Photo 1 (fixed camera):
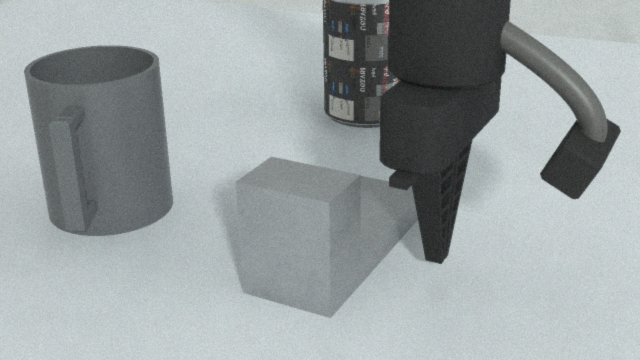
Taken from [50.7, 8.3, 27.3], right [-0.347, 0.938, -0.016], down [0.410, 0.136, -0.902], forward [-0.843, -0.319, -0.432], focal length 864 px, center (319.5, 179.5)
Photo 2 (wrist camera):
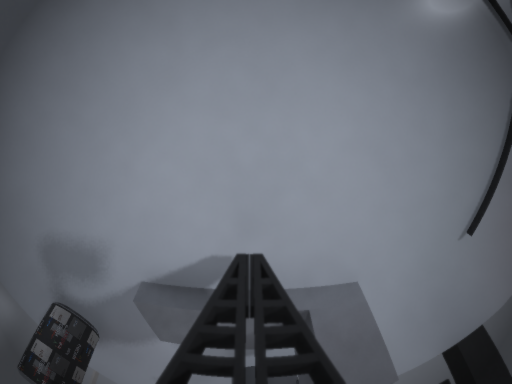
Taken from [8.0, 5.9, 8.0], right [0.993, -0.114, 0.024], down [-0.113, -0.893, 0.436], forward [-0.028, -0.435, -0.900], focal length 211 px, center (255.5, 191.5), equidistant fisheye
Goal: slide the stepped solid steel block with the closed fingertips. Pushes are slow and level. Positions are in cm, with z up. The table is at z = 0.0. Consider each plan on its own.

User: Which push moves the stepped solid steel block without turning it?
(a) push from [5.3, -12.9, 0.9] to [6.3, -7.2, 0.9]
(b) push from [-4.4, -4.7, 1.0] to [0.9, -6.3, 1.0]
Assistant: (b)

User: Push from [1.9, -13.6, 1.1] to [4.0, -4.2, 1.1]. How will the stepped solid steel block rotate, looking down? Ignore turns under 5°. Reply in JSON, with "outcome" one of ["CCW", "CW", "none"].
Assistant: {"outcome": "CW"}

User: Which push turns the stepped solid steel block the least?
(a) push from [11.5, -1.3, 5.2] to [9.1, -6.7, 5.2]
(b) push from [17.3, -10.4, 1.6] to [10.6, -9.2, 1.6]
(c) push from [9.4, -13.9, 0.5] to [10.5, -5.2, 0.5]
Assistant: (a)

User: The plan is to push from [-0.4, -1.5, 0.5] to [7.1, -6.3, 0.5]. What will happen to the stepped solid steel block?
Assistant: It slides, and turns counterclockwise by about 15° (seen from above).

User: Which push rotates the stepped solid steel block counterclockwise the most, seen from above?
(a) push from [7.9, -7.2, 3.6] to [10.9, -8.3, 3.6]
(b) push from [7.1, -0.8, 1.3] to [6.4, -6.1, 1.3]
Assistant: (b)

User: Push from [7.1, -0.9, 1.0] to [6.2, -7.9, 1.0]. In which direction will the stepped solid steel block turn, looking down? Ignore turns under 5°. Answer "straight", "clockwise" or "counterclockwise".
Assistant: counterclockwise

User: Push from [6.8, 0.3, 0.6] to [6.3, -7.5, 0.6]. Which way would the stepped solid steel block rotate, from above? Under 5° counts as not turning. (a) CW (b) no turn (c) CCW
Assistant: c
